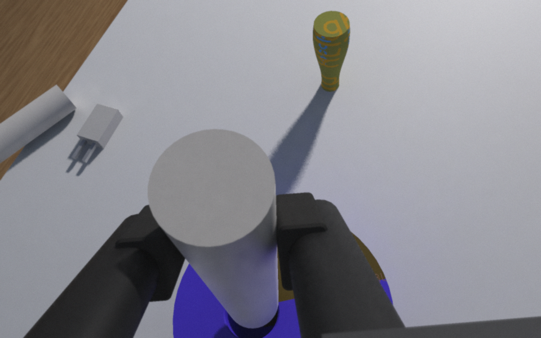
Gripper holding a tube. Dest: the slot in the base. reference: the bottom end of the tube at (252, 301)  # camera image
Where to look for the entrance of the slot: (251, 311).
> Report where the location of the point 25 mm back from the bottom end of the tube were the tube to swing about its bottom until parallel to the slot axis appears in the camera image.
(242, 286)
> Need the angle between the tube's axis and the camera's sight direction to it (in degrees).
9
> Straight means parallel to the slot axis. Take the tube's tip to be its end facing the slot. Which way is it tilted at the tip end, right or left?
left
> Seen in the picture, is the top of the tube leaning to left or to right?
right
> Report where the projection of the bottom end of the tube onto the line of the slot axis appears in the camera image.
(248, 308)
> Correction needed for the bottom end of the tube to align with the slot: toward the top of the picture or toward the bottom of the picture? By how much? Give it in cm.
0.3 cm down
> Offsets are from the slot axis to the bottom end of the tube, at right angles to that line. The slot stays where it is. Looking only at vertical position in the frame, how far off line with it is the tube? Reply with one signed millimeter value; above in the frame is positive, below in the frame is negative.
+3 mm
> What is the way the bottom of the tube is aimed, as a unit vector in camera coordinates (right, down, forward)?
[0.03, 0.43, 0.90]
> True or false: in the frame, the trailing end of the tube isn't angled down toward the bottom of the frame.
False
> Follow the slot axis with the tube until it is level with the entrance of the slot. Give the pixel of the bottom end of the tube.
(255, 305)
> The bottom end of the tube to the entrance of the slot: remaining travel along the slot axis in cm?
Hard to tell when looking along the axis: about 0 to 1.8 cm. A look from the side would help.
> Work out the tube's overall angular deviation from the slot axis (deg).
5
